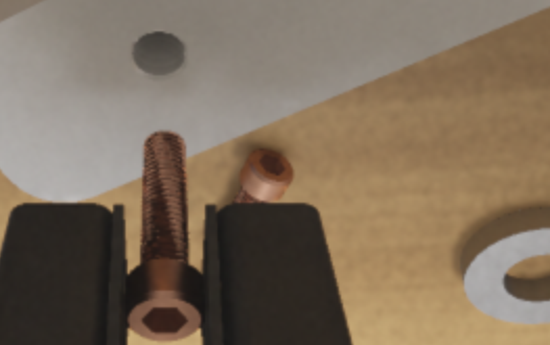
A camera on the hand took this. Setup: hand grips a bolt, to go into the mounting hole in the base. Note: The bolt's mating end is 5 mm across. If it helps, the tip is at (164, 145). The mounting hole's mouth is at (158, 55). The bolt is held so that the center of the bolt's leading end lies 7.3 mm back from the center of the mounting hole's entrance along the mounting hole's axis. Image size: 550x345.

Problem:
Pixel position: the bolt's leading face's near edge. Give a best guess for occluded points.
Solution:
(164, 129)

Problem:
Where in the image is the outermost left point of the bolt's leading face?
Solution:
(143, 145)

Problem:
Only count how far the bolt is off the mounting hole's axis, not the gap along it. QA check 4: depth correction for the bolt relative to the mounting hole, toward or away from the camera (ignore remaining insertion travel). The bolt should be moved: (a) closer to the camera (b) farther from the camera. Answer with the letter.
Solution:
a

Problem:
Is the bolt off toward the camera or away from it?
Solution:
away

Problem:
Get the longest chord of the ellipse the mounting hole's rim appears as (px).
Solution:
53

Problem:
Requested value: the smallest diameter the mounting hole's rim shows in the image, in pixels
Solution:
44

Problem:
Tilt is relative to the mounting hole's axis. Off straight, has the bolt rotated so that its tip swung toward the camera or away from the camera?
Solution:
Toward the camera

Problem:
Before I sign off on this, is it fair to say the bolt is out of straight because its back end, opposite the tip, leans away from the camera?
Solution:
Yes

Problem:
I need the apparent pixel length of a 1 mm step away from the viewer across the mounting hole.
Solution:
7.1

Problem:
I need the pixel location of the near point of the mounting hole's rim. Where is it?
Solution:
(158, 33)

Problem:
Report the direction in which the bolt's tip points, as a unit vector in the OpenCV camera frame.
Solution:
[0.00, -0.65, 0.76]

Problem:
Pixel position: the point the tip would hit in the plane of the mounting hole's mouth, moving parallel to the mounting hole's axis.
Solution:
(164, 105)
